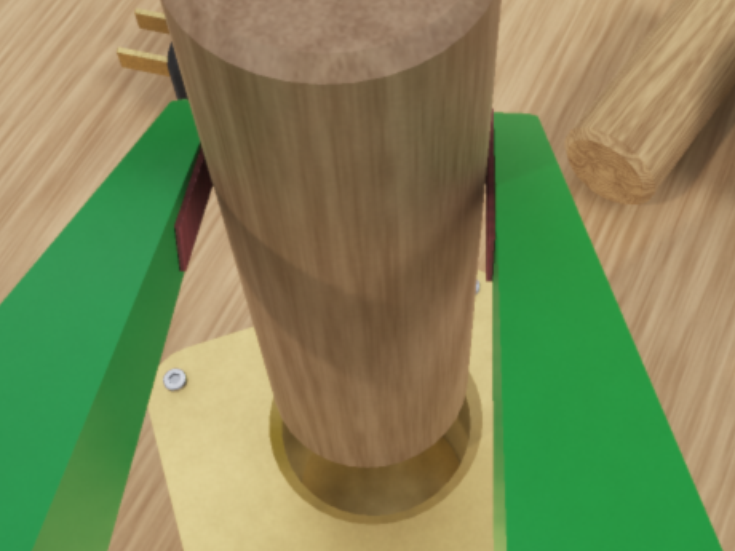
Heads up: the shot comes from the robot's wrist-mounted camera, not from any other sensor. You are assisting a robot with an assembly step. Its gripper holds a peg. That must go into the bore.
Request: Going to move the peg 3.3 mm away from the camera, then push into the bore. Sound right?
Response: No. That move goes the wrong way. Move the peg 3.3 mm toward the camera. Then slide it straight in.

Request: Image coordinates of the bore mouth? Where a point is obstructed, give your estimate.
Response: x=376, y=418

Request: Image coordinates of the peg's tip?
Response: x=371, y=376

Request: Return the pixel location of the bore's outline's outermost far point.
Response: x=368, y=332

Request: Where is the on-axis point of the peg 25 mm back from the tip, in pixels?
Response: x=365, y=311

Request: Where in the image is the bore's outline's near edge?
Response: x=384, y=511

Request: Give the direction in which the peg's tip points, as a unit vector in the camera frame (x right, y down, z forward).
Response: [-0.05, 0.51, 0.86]

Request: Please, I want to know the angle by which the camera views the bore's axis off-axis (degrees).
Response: 20°

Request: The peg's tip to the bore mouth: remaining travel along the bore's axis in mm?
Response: 10.7 mm

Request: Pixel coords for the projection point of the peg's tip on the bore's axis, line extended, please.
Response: x=374, y=395
